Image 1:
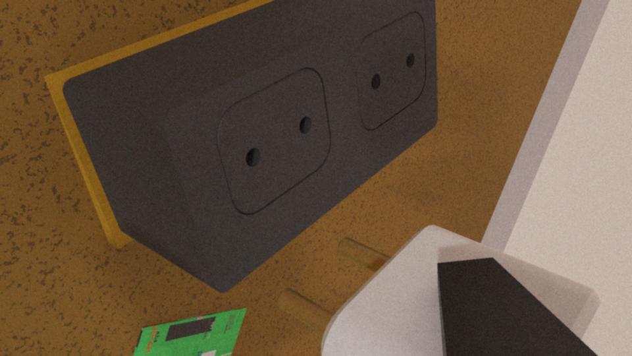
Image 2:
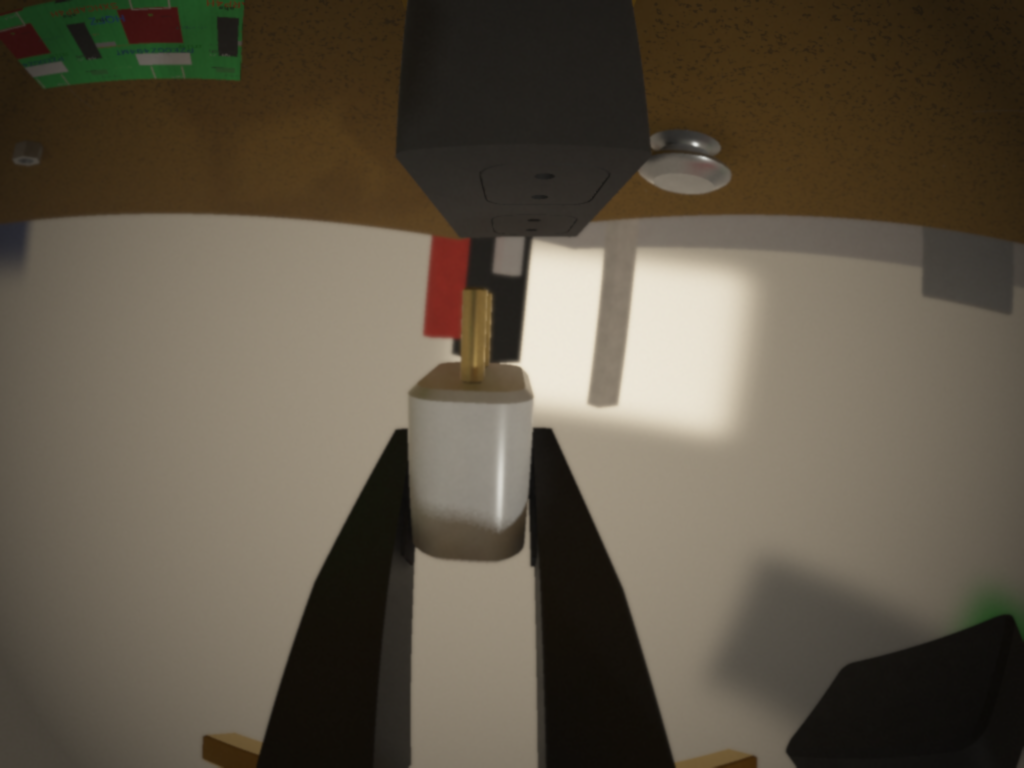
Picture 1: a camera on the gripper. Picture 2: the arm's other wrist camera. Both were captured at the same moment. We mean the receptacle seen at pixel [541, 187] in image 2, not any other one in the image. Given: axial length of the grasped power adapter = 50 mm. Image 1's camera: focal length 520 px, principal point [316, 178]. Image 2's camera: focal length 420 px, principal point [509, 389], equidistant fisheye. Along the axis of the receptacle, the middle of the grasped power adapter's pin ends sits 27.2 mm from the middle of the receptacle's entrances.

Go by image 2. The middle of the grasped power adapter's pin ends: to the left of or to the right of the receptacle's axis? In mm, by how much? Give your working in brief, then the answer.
Tip at [479, 289], receptacle at [541, 187]
Gap along the axis ≈ 27.2 mm
Pushed straight in, it lands at [478, 161]
Its miss has a component of 62.8 px to the left
Scale that way ≈ 4.4 px/mm
Offset = 62.8 / 4.4 = 14.3 mm
=> left, 14.3 mm
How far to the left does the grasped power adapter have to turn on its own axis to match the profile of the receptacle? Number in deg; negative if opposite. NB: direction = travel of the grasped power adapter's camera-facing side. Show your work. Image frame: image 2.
Across its tip, its midline runs from [468, 289] to [489, 290]
Matched to the receptacle, that would run from [468, 289] to [489, 290]
So it's rolled about 0°
=> 0
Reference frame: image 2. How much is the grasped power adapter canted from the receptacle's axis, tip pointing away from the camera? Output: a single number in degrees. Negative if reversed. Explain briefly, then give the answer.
If it were straight, the grasped power adapter would be seen about 87° from end-on
It's seen about 88° from end-on
Its rear end leans 88 - 87 = 1° further from the camera, so its tip points nearer to the camera
=> -1
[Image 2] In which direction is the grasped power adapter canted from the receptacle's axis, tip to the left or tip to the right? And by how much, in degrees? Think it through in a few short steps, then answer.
Tip at [479, 289]
50 mm back along its center line: [473, 517]
If it were straight, that would be at [485, 518]
The difference has a component of 12.4 px to the left
At about 4.4 px/mm, that's 12.4 / 4.4 = 2.8 mm
Its rear end leans asin(2.8 / 50) = 3° that way, so its tip points to the right
=> right, 3 degrees
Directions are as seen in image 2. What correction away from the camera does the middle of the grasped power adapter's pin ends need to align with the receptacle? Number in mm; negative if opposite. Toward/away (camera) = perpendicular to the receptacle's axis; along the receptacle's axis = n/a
20.8
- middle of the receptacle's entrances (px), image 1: [280, 140]
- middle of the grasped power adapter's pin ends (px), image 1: [314, 269]
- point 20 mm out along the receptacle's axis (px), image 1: [341, 158]
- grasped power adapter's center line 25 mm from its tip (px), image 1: [416, 324]
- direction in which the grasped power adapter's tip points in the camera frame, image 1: [-0.75, -0.30, 0.59]
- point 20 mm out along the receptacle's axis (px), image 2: [543, 264]
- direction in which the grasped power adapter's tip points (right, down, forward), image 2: [0.04, -0.98, -0.20]
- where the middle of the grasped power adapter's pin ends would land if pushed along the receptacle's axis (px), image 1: [231, 229]
